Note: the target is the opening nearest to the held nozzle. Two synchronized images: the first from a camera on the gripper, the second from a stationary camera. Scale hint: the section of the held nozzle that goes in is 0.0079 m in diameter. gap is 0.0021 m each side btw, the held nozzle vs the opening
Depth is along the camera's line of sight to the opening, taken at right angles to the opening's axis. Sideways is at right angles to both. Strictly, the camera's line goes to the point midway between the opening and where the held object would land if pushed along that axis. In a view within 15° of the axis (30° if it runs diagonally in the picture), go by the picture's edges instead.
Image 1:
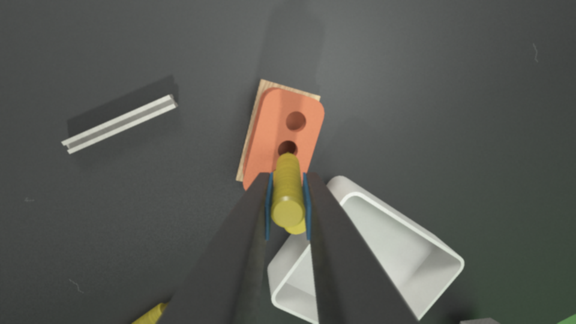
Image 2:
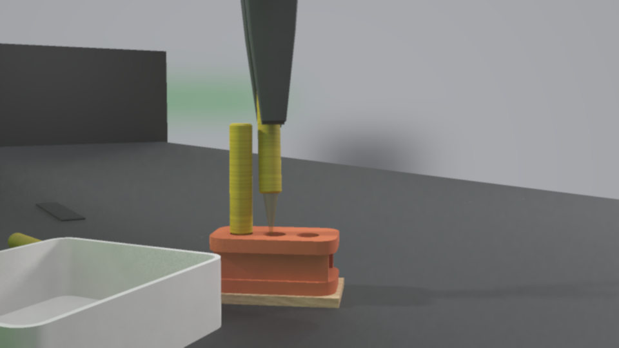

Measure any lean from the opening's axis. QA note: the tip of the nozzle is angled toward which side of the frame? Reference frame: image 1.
Right
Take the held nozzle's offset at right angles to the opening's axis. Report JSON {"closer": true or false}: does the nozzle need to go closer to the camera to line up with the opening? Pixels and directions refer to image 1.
{"closer": true}
